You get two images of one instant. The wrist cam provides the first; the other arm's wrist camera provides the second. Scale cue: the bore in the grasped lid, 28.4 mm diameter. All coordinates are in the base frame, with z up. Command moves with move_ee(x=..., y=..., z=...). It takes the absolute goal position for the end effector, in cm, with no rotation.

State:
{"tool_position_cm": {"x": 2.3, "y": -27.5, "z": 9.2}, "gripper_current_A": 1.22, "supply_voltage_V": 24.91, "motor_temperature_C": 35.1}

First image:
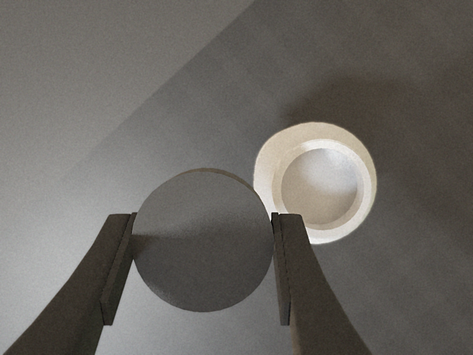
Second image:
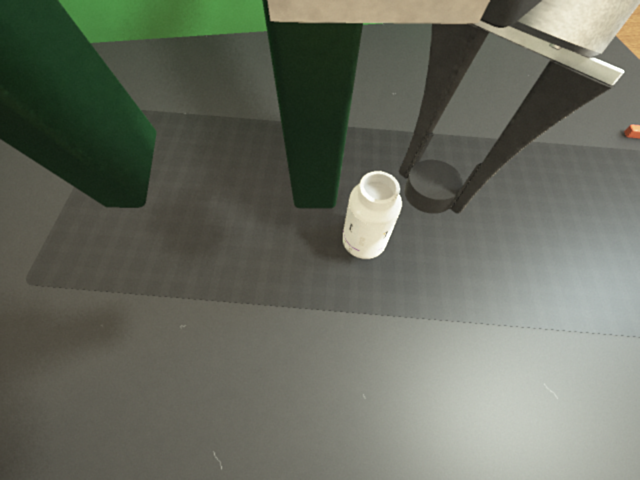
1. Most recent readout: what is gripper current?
1.22 A
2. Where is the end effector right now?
{"x": 2.3, "y": -27.5, "z": 9.2}
